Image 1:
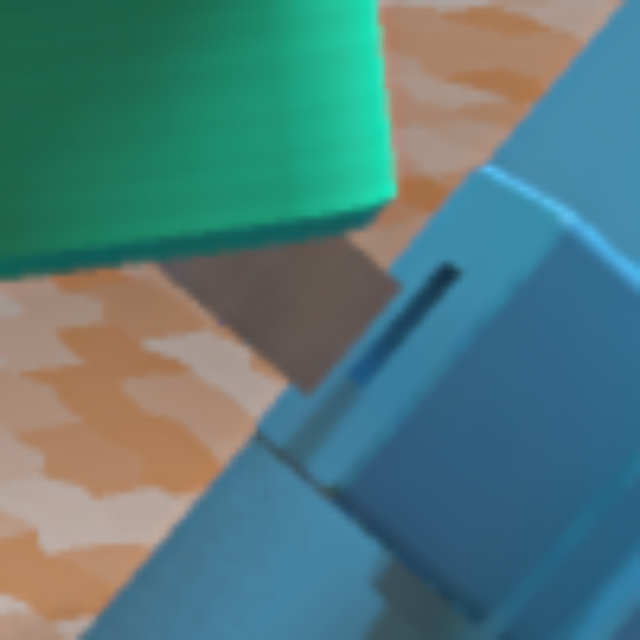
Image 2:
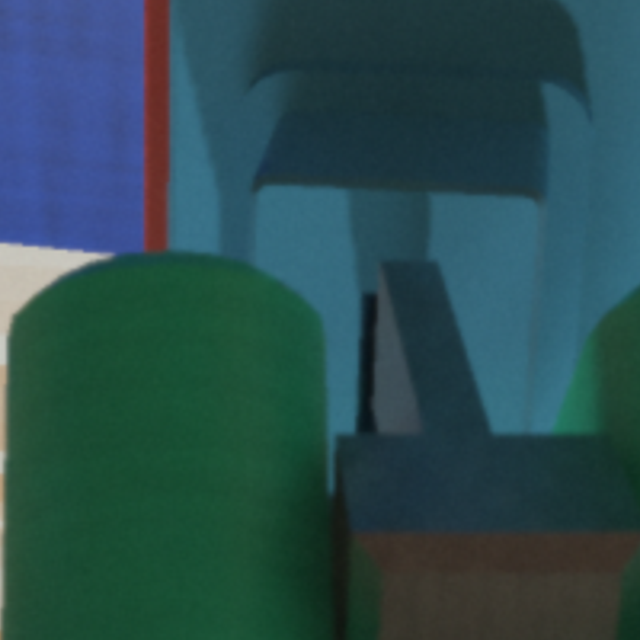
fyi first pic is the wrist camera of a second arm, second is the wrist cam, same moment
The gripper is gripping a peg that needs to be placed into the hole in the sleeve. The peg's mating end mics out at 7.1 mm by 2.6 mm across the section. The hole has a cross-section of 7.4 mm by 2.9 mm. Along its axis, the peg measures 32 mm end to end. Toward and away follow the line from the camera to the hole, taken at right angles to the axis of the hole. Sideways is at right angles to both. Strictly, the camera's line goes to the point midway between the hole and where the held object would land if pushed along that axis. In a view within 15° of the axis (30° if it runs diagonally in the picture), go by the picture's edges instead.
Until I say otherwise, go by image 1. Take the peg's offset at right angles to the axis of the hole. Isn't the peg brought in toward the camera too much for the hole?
No
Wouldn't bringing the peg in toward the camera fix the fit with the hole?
Yes
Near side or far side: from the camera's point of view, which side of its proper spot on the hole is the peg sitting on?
Far side
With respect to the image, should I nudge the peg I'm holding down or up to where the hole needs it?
up
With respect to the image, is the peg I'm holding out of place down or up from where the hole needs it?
down
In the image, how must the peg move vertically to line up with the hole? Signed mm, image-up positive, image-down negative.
+2.2 mm
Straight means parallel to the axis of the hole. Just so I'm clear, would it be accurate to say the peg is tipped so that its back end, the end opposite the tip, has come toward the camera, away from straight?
No
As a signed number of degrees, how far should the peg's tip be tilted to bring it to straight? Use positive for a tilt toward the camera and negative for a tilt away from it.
-9°
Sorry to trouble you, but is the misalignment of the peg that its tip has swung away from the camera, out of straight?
No
